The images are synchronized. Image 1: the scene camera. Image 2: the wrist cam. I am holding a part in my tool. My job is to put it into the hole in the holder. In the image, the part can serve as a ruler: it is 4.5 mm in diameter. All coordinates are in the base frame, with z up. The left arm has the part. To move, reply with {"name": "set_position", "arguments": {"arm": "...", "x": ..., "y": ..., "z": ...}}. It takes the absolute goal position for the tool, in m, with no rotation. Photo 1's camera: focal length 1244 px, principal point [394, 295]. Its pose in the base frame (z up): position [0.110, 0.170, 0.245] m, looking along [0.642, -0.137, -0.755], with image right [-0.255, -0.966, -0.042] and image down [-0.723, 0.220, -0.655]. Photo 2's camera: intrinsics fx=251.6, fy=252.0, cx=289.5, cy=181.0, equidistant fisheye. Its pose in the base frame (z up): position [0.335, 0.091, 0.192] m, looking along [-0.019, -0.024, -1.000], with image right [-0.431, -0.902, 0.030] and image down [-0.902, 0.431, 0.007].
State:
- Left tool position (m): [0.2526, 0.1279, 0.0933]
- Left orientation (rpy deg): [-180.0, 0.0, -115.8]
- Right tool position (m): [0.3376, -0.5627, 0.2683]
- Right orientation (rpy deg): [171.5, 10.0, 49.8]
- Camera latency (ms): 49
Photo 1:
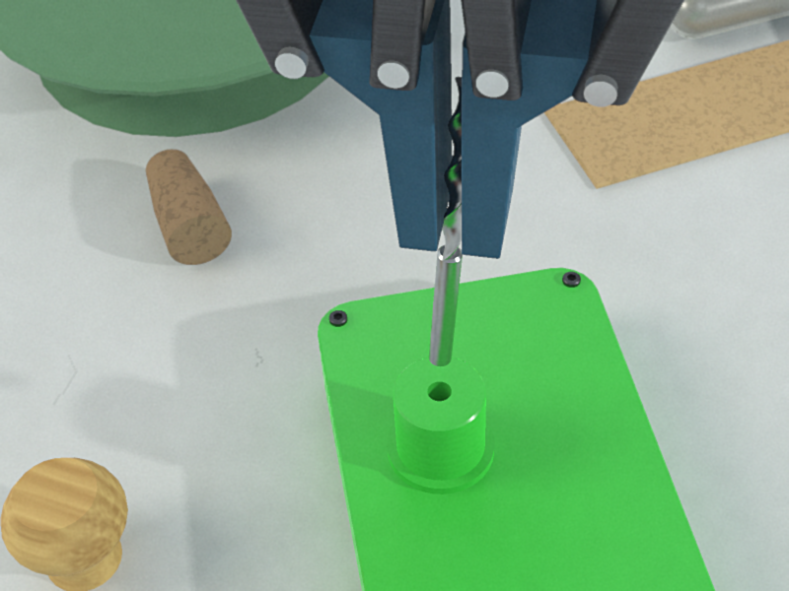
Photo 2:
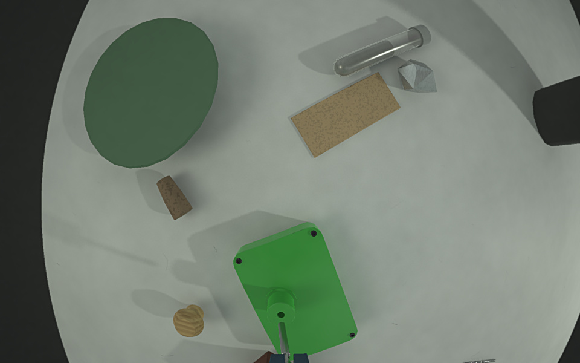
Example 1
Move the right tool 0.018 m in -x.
{"name": "set_position", "arguments": {"arm": "right", "x": 0.3196, "y": -0.5627, "z": 0.2683}}
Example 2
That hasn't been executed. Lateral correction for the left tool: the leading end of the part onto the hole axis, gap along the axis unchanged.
{"name": "set_position", "arguments": {"arm": "left", "x": 0.2531, "y": 0.1280, "z": 0.0933}}
